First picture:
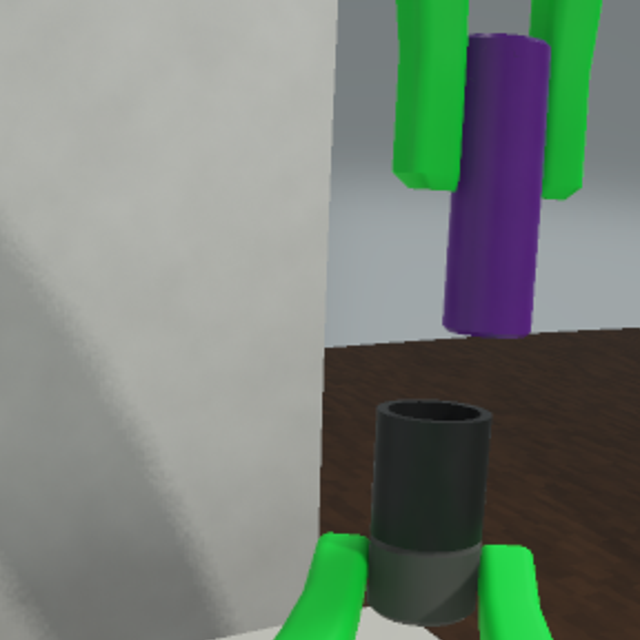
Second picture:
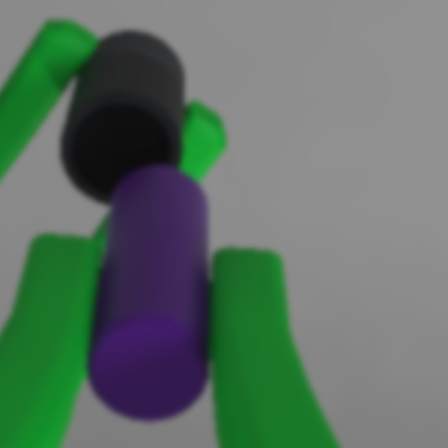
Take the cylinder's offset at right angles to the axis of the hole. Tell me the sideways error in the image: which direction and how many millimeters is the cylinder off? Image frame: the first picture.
Right, 6.2 mm

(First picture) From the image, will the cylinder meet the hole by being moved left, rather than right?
Yes
